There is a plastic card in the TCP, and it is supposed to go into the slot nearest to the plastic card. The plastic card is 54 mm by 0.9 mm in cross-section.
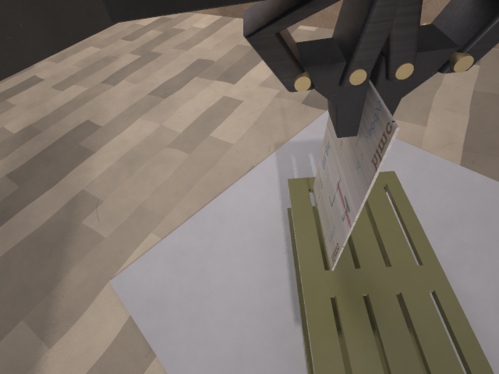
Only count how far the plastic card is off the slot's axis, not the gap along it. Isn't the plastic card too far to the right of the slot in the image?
Yes
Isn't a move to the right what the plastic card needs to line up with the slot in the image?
No
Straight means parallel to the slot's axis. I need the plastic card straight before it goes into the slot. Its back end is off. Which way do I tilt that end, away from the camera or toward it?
Toward the camera.
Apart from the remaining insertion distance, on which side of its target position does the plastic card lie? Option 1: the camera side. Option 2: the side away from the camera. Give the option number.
1
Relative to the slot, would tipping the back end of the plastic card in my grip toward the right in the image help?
No
